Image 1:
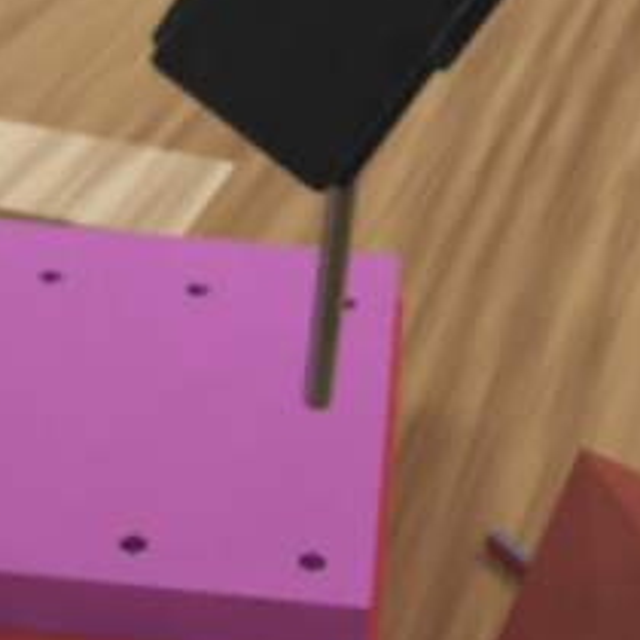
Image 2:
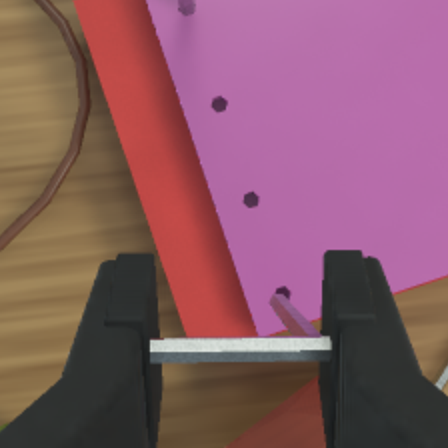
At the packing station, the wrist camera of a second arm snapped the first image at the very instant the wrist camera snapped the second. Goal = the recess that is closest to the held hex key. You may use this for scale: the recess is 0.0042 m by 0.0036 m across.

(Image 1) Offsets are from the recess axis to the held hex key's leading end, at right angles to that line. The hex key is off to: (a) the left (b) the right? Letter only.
a
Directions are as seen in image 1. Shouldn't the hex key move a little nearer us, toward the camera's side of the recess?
No
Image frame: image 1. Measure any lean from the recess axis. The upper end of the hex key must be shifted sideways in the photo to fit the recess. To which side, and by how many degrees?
Left, 2°
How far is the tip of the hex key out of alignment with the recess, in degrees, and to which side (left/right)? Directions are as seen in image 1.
2 degrees, left
